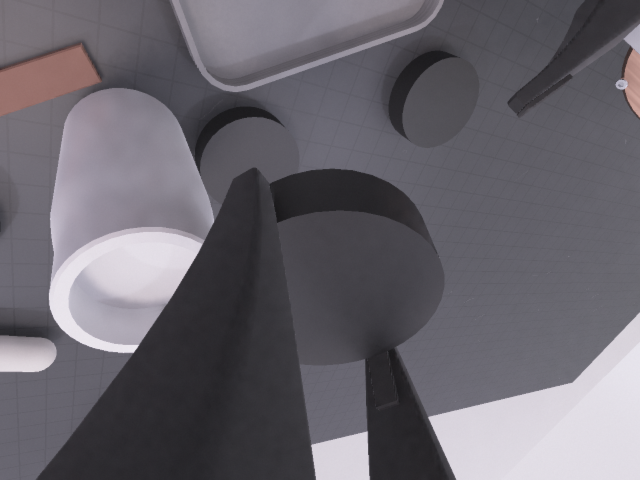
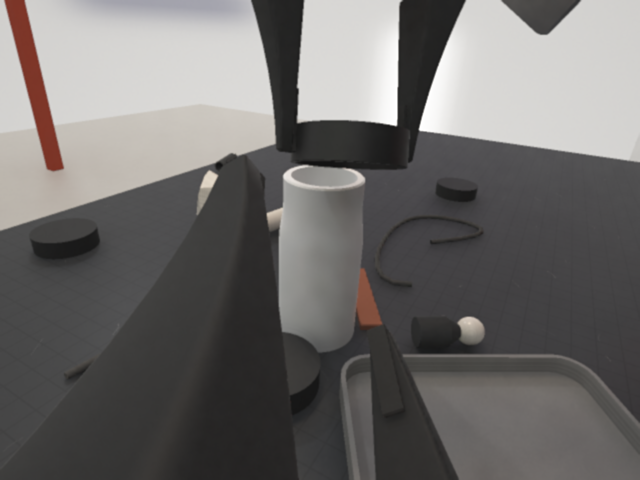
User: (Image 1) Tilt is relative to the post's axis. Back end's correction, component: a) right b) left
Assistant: a
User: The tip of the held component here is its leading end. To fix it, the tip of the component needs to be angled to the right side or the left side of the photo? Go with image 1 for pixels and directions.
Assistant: It needs to be angled to the left side.
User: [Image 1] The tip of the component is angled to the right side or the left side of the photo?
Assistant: It is angled to the right side.
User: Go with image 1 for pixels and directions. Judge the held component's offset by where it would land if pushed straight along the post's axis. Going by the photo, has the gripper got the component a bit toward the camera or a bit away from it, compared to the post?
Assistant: A bit toward the camera, 10.2 mm.
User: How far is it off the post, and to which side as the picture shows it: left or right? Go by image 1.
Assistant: 47.7 mm to the right
